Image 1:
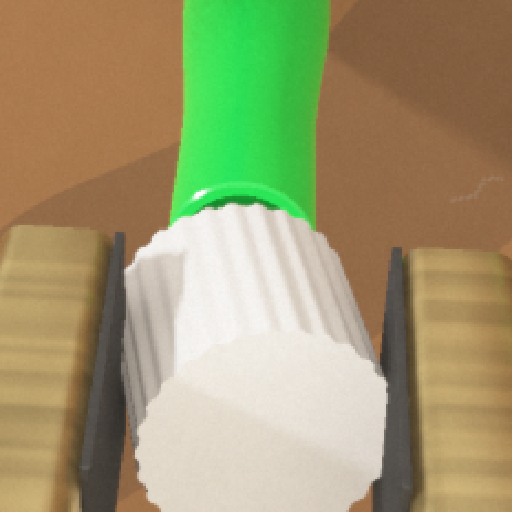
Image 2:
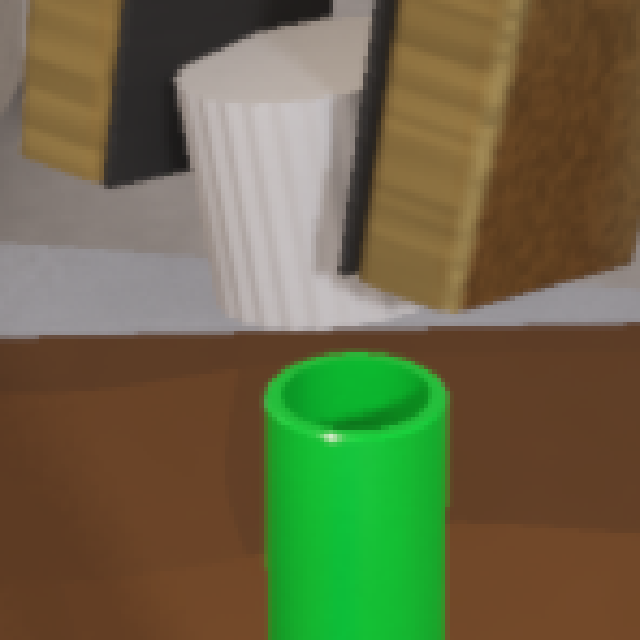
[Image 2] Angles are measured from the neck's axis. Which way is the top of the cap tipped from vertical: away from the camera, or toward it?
away
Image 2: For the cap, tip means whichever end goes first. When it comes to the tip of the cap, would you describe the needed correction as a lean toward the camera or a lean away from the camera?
Away
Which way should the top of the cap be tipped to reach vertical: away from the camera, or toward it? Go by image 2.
toward
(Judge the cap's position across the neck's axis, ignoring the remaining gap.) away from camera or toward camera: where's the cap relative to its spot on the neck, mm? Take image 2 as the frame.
toward camera, 1.1 mm
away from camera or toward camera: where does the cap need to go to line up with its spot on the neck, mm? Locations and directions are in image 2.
away from camera, 1.1 mm
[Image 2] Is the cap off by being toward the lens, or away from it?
Toward the lens, 1.1 mm.
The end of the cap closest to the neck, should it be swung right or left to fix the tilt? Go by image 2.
It should be swung left.
